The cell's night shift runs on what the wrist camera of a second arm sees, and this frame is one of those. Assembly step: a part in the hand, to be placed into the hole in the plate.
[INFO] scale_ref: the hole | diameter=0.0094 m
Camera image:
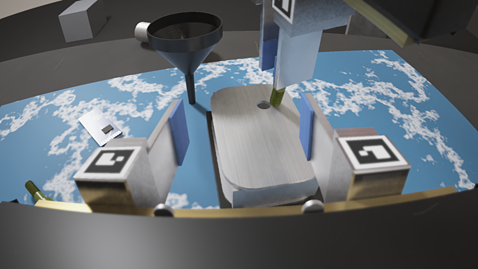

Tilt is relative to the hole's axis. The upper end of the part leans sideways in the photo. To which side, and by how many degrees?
Right, 5°
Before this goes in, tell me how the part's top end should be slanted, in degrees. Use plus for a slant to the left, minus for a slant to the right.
+5°
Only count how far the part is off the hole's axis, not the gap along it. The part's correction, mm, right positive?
-7 mm
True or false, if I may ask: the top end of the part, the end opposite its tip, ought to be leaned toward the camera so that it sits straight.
False
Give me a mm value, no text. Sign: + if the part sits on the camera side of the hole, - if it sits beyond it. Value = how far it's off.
-3
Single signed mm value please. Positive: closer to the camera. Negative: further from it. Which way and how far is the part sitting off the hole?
-3
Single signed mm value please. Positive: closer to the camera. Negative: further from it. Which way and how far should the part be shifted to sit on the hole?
3
